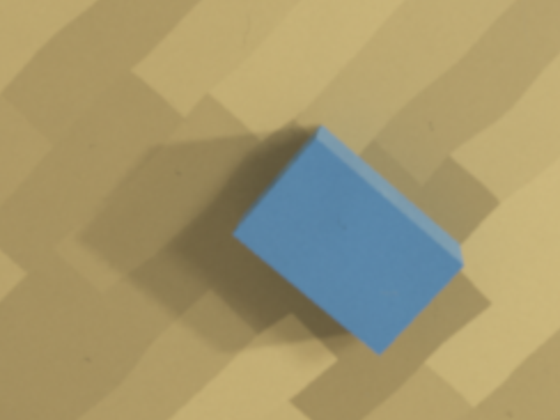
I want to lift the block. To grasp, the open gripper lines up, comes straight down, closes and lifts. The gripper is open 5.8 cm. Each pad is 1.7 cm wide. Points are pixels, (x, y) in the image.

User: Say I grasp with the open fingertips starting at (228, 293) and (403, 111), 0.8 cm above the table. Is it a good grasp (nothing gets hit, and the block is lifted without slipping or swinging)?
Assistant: Yes
